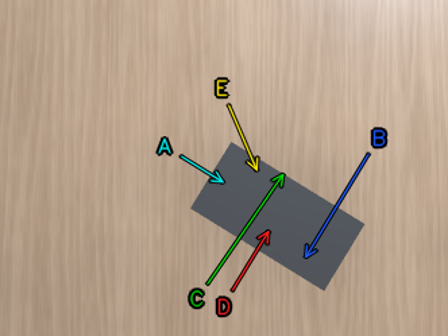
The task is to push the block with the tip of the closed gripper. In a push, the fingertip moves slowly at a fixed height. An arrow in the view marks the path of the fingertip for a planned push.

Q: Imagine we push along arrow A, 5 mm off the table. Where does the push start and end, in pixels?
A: From (181, 156) to (222, 181)

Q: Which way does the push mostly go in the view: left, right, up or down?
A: right

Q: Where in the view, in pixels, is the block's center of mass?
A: (274, 214)

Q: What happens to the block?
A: It slides along with almost no turn.
